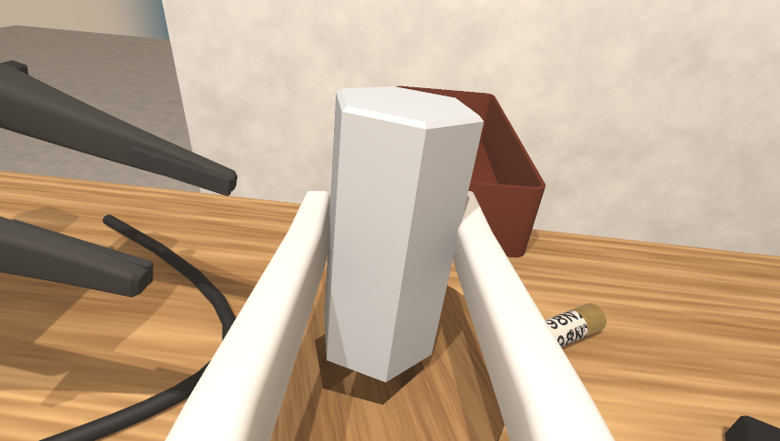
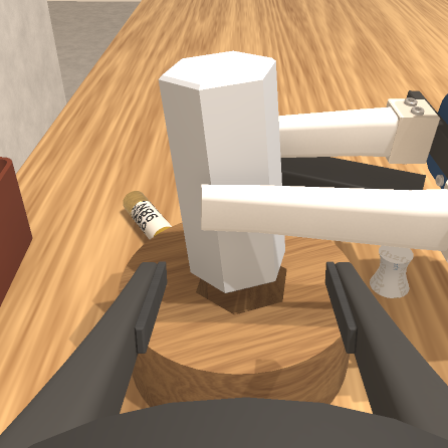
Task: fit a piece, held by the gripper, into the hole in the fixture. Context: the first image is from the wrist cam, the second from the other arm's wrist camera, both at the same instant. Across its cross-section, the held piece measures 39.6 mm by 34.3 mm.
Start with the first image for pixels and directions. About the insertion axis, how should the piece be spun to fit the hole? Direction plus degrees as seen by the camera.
CCW 6°

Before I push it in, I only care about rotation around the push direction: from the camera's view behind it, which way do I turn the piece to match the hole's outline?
Counterclockwise

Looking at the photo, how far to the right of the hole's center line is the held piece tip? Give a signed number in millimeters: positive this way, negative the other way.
2.2

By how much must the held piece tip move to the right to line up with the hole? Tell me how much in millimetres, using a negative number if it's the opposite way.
-2.2

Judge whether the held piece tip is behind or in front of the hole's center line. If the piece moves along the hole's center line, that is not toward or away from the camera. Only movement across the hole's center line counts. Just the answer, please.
Behind

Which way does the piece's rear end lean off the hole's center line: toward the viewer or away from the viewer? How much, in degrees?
5° away

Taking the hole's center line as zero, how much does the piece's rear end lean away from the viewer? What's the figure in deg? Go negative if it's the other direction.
5

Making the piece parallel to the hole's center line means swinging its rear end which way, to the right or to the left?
Left

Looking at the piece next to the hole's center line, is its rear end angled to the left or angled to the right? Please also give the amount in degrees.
3° right
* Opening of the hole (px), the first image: [368, 354]
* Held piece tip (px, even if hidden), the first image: [375, 337]
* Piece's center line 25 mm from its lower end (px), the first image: [383, 278]
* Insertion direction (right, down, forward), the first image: [-0.07, 0.84, 0.54]
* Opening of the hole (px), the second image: [242, 280]
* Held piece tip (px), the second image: [239, 263]
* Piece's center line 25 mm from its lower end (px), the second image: [233, 210]
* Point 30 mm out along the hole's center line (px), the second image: [242, 219]
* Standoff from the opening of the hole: 7.1 mm
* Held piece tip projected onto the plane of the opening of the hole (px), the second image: [239, 277]
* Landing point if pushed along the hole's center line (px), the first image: [374, 351]

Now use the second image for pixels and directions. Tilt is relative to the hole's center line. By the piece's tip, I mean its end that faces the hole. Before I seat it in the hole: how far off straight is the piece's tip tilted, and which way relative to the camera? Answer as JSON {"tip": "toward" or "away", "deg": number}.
{"tip": "toward", "deg": 2}

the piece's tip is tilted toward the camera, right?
yes

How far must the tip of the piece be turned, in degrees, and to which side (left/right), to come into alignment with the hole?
5 degrees, left

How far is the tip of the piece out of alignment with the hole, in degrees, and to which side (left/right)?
5 degrees, right
